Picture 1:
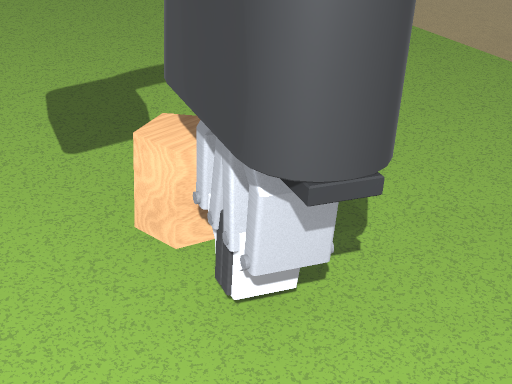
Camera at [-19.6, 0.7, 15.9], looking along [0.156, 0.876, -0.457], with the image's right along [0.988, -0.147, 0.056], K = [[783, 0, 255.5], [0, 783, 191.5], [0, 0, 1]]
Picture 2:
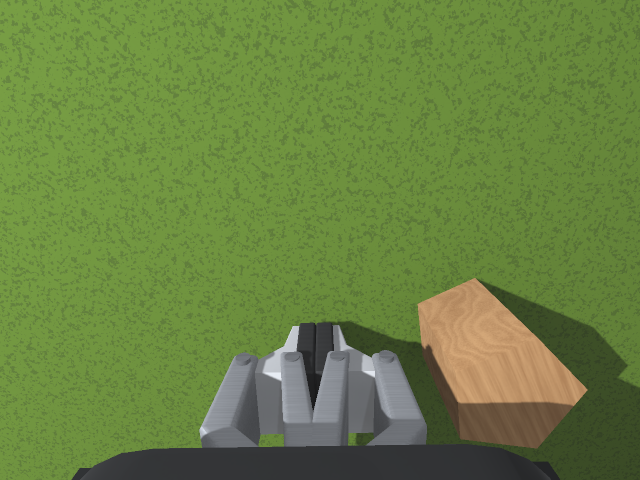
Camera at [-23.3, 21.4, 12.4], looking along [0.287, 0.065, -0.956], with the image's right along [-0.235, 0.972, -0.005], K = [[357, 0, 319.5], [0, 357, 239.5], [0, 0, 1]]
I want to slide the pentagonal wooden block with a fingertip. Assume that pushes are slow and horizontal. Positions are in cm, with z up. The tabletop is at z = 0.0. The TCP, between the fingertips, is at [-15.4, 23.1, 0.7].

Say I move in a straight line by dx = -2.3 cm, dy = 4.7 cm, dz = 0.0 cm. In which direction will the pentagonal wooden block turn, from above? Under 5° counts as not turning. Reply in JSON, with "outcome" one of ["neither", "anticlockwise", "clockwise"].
{"outcome": "clockwise"}
